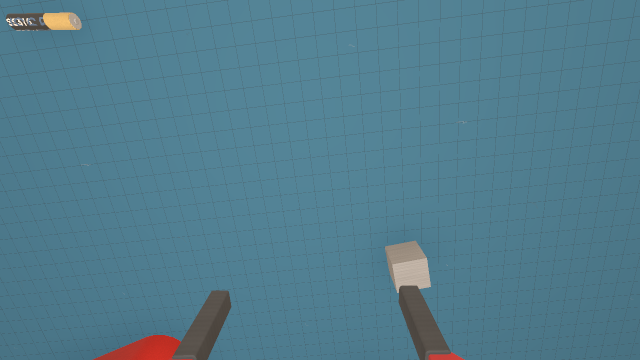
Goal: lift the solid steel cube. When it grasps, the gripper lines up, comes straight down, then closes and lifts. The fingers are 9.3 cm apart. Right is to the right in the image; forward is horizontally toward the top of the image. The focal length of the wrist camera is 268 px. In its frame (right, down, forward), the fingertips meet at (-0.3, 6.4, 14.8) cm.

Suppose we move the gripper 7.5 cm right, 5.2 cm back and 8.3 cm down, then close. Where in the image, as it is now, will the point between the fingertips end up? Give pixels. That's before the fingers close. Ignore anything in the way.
(400, 281)

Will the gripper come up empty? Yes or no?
Yes
